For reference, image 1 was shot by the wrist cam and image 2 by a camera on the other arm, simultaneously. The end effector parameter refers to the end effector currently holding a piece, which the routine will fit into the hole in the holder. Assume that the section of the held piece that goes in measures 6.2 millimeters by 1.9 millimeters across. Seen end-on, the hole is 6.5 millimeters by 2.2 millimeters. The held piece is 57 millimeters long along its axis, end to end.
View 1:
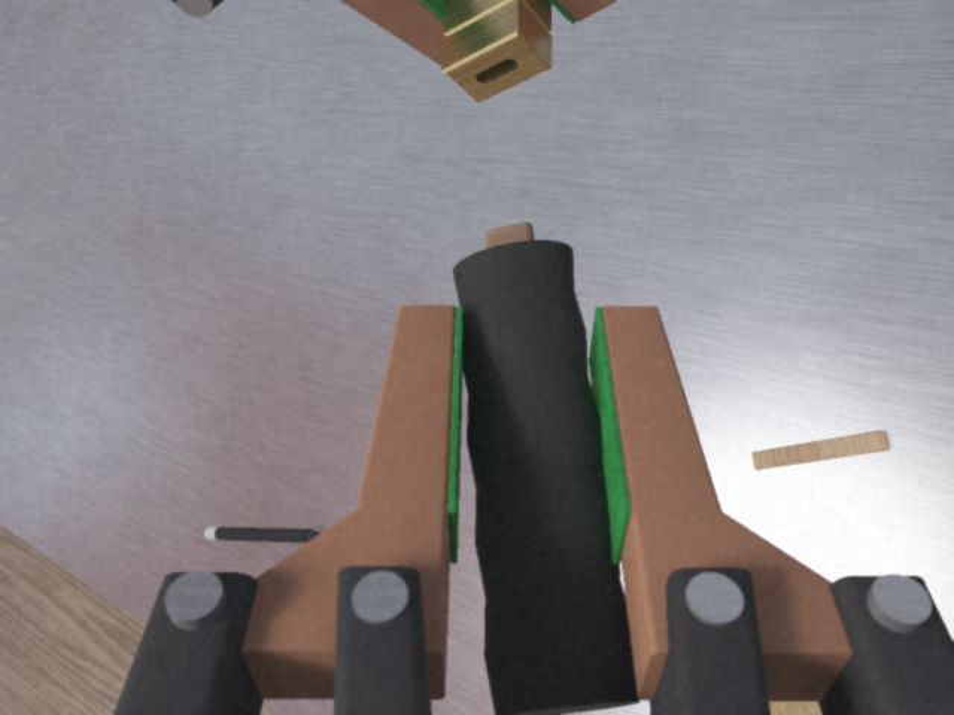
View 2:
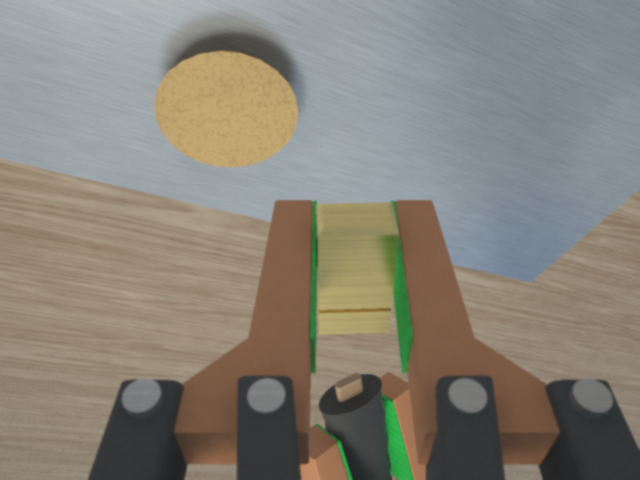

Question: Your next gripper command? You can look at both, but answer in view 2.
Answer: Tilt the piece's tail end 7 degrees left, pivoting on its leading end. Turn it 24 degrees counterclockwise, as seen from its tail end. Move the piece 3.3 mm toward the camera. Then slide it straight in.
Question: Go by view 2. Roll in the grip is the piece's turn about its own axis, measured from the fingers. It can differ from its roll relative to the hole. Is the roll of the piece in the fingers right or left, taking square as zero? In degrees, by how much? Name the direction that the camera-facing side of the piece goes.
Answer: left, 13 degrees
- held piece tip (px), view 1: (508, 229)
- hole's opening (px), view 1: (496, 71)
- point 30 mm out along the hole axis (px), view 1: (492, 265)
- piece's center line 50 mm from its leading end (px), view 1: (558, 637)
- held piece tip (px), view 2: (348, 380)
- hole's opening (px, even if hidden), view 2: (352, 318)
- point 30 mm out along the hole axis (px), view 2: (348, 412)
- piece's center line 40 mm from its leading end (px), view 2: (364, 472)
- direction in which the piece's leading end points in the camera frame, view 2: [-0.13, -0.76, -0.64]
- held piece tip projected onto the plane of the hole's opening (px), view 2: (350, 305)
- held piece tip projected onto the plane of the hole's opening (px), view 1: (510, 85)
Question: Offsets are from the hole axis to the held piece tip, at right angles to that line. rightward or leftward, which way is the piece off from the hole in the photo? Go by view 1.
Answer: rightward
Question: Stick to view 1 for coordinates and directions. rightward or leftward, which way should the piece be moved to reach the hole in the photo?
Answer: leftward
